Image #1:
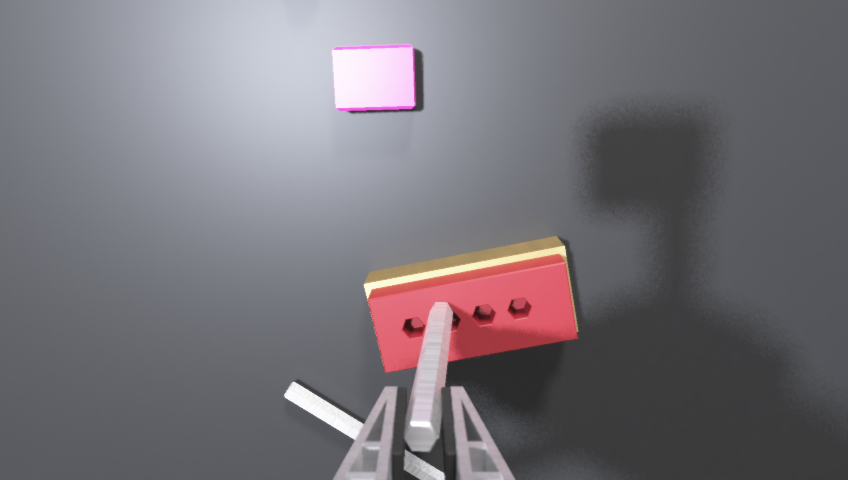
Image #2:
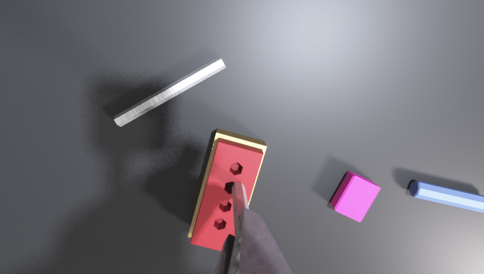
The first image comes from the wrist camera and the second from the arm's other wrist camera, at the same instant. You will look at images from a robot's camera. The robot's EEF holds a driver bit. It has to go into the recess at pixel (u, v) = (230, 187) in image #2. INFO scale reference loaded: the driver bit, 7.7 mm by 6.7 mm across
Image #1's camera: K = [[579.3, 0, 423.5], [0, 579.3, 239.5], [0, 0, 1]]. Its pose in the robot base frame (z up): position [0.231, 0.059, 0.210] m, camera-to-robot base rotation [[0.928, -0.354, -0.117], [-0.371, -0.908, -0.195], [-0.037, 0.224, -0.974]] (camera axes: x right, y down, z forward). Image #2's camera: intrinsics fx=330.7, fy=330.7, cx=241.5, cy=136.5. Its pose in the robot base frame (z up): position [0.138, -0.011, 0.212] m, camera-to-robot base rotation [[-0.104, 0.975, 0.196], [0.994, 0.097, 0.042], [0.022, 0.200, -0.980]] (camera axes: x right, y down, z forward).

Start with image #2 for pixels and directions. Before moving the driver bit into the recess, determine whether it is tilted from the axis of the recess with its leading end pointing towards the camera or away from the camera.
away
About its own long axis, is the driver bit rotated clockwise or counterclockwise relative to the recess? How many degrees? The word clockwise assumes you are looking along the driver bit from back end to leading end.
12° clockwise
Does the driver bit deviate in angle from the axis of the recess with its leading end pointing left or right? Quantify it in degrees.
2° left
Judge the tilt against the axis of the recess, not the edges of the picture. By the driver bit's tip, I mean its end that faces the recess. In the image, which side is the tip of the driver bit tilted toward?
Left
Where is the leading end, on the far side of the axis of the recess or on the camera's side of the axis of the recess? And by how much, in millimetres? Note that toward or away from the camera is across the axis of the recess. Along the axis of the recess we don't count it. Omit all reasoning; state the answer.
0.4 mm to the camera's side
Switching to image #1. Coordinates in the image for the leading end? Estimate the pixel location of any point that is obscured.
(441, 311)
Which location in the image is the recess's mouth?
(448, 321)
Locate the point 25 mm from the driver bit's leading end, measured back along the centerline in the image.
(436, 340)
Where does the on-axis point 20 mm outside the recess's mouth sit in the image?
(449, 345)
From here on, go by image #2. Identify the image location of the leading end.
(238, 187)
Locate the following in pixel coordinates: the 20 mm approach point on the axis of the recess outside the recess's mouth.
(230, 201)
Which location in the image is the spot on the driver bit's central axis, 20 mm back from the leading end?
(239, 199)
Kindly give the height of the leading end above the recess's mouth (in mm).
0.3
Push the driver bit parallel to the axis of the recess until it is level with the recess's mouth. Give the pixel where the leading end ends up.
(238, 187)
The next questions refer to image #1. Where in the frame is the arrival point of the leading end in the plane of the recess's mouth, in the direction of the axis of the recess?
(441, 310)
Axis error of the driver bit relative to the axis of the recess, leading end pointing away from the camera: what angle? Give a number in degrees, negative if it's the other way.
0
